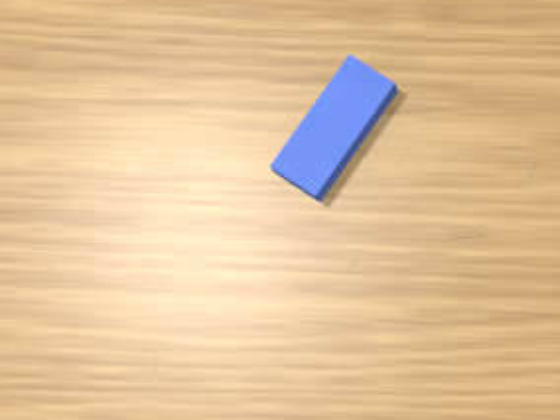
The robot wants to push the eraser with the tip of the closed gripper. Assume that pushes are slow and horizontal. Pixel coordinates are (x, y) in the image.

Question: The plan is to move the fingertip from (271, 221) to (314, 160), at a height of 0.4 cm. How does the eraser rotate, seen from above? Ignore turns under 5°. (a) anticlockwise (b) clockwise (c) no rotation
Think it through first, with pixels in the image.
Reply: In the image, it goes mostly up.
The center of mass is at (334, 128).
The push's line passes through the center of mass.
Pushing up, through the center of mass, slides it with almost no turn.
Answer: c
